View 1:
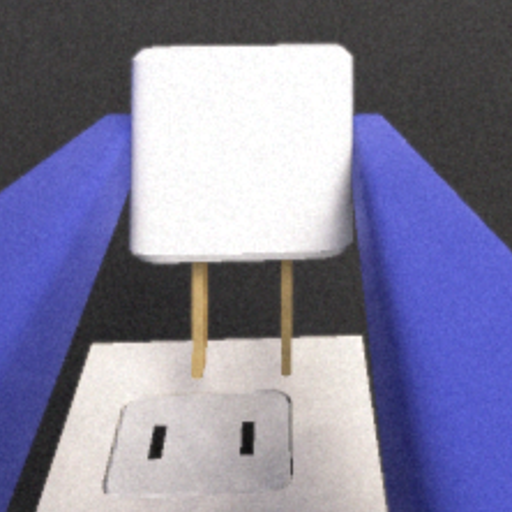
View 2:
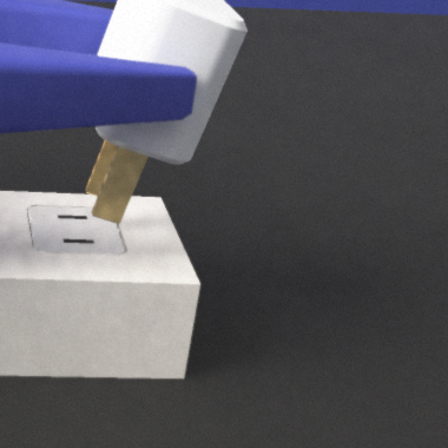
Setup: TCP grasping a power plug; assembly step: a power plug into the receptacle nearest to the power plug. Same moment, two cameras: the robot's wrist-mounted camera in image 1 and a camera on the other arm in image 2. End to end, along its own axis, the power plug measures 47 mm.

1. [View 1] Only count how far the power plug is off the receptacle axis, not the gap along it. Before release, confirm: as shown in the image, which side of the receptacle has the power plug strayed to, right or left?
Right
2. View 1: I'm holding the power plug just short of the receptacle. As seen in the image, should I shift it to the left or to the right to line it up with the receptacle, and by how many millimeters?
To the left, 6 mm
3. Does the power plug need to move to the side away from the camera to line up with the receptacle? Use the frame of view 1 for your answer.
No
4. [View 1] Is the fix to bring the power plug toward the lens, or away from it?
Toward the lens, 4 mm.
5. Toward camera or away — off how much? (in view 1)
4 mm away from the camera.
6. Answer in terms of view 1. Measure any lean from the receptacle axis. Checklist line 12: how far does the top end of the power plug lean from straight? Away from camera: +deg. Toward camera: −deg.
15°
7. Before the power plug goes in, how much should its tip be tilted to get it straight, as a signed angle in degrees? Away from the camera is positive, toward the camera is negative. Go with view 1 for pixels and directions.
+15°
